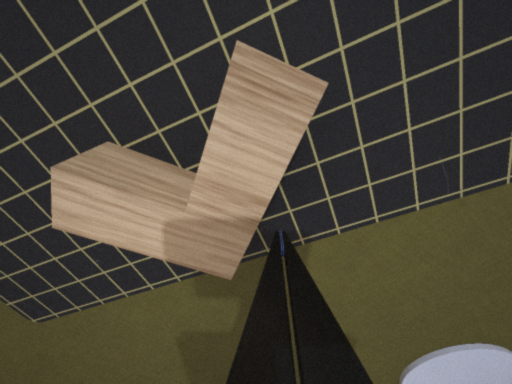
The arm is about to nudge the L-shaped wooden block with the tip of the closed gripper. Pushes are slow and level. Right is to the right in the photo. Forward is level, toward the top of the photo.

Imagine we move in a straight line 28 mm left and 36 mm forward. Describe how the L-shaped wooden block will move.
It slides, and turns counterclockwise by about 10° (seen from above).

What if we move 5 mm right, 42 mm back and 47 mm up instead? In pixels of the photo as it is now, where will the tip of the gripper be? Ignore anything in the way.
[295, 379]
